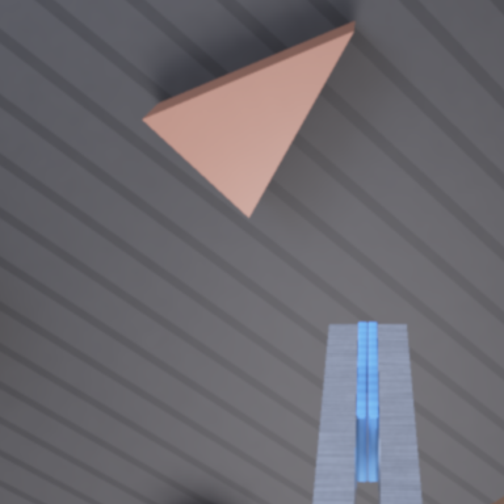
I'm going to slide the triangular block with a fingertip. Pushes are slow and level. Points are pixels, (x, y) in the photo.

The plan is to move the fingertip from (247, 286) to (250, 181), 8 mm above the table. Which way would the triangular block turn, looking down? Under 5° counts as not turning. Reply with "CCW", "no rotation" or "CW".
no rotation

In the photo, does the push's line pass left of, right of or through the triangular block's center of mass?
Through it

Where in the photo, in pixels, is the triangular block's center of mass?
(250, 119)
